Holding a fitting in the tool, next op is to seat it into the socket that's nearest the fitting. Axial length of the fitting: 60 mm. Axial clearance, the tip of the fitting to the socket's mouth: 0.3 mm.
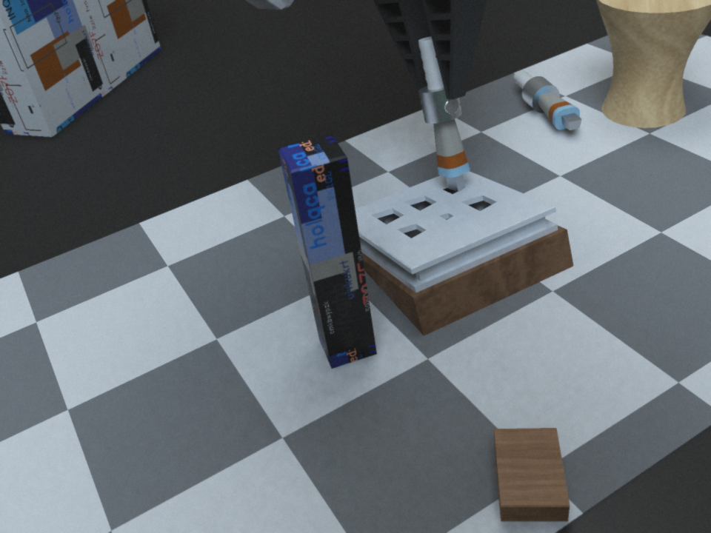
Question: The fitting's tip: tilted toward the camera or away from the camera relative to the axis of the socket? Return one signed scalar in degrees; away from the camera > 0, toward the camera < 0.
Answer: -3

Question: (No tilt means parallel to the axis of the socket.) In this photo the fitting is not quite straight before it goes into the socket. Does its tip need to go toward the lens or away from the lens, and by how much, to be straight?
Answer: Away from the lens, 3°

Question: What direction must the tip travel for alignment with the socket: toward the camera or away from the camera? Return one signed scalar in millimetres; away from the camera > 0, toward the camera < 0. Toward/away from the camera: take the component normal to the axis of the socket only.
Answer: 0.5

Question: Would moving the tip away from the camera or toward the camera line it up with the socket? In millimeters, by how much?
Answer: away, 0.5 mm

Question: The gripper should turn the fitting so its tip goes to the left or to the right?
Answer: So the tip goes to the left.

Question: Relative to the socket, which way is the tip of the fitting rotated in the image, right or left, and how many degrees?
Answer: Right, 2 degrees

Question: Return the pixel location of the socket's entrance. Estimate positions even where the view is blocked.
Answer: (452, 189)

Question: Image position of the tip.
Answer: (457, 188)

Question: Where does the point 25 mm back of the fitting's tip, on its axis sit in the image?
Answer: (445, 129)

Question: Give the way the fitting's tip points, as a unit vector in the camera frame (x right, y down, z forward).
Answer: [0.24, 0.88, 0.40]

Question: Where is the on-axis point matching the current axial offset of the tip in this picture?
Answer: (452, 189)

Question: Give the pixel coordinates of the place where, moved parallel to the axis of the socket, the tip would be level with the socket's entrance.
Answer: (457, 189)

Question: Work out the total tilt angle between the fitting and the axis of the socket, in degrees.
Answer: 3°
